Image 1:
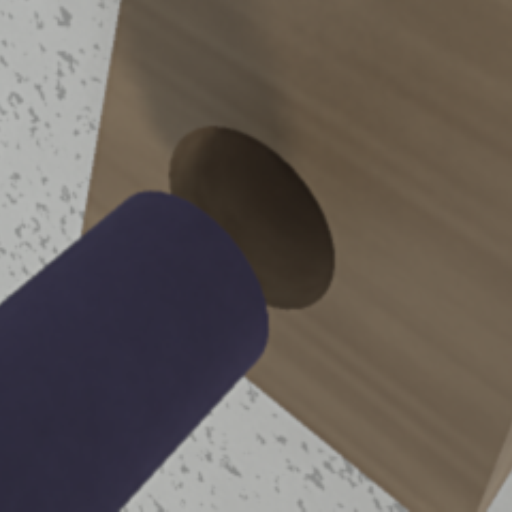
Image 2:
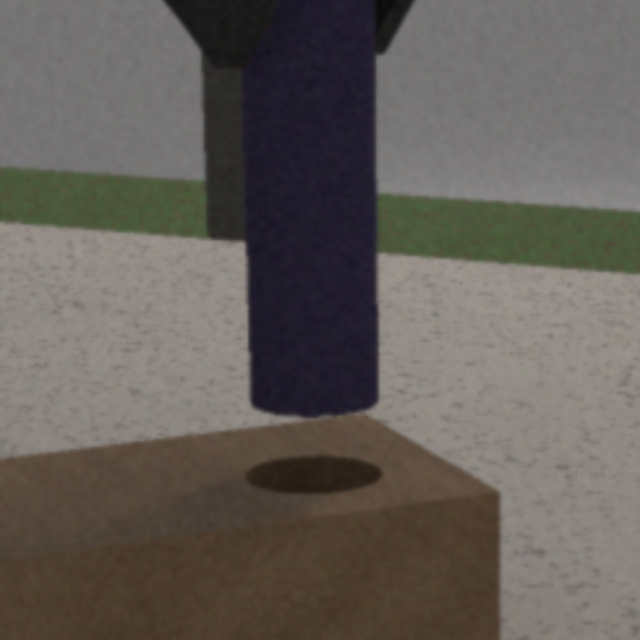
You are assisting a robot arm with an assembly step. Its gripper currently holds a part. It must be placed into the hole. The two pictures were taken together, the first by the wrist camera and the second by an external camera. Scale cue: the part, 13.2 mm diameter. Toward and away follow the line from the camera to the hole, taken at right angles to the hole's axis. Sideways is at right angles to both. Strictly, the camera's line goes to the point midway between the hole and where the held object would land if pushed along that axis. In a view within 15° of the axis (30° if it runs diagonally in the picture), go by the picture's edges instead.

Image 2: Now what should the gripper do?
It's lined up and straight, so push it straight in.
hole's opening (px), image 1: [247, 217]
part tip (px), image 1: [187, 280]
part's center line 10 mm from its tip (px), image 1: [96, 366]
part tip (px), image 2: [314, 400]
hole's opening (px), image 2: [313, 474]
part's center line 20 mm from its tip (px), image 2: [311, 206]
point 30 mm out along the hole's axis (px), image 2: [307, 184]
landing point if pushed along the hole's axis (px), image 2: [316, 473]
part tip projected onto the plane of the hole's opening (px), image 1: [248, 222]
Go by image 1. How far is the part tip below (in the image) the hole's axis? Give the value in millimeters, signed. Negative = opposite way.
0.3
